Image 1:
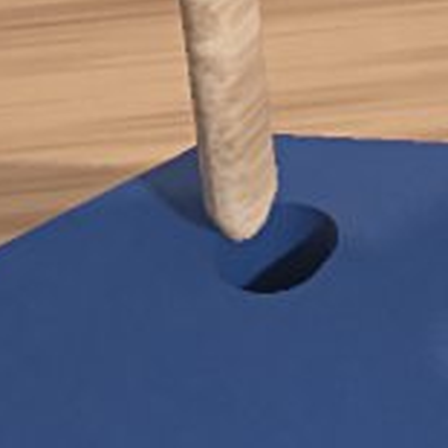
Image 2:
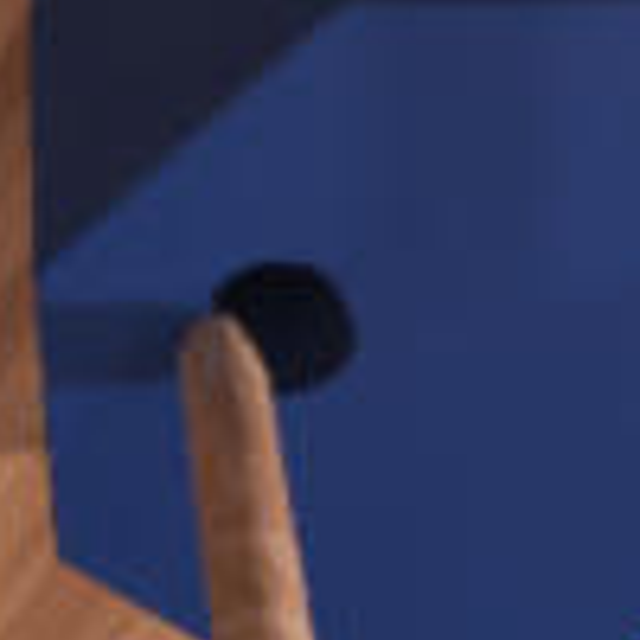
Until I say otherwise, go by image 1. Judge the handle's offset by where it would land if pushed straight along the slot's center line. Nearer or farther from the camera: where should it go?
nearer
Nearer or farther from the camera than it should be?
farther
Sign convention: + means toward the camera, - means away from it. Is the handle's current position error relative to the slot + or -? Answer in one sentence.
The error is -.
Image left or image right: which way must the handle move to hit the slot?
Image right
